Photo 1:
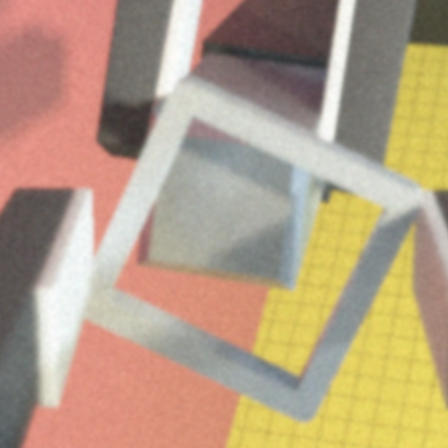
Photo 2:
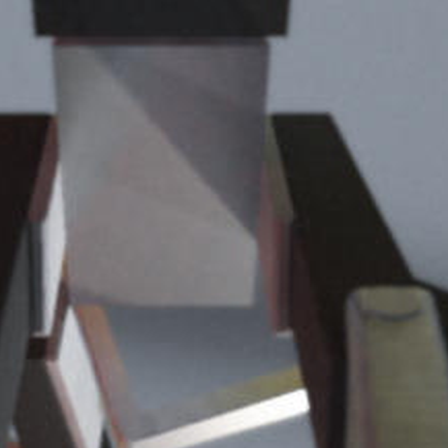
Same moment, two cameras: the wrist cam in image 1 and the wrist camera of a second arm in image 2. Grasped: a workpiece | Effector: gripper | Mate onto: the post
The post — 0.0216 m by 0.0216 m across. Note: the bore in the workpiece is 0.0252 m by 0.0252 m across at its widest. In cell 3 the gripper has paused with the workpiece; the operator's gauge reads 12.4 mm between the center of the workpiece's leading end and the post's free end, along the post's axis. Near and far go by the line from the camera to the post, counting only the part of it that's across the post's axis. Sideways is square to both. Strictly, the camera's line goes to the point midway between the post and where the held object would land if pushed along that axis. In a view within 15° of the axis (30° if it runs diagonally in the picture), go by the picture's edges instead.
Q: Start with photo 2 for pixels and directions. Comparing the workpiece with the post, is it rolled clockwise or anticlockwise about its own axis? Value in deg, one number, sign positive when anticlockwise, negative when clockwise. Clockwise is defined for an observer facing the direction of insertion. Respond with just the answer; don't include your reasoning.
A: -18
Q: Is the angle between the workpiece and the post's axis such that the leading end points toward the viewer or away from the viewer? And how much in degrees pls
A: away, 1°
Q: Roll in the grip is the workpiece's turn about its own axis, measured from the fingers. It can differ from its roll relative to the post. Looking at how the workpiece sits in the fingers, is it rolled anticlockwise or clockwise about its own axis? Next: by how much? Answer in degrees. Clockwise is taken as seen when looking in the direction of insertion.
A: clockwise, 24°
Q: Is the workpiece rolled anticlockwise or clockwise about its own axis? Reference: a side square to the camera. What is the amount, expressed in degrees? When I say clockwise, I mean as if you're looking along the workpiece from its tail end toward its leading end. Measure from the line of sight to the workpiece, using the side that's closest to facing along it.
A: clockwise, 19°
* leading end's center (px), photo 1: (248, 243)
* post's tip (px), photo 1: (221, 206)
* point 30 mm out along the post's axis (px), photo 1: (175, 290)
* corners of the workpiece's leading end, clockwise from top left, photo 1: (183, 70), (426, 185), (312, 409), (79, 298)
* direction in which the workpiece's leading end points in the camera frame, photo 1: [0.10, -0.17, 0.98]
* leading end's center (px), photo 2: (202, 305)
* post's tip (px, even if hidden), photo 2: (161, 243)
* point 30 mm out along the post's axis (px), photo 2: (161, 381)
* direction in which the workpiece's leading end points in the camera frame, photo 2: [-0.03, -0.79, -0.61]
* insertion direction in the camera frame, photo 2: [0.00, -0.78, -0.62]
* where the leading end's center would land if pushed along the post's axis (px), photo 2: (204, 245)
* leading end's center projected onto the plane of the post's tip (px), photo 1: (262, 211)
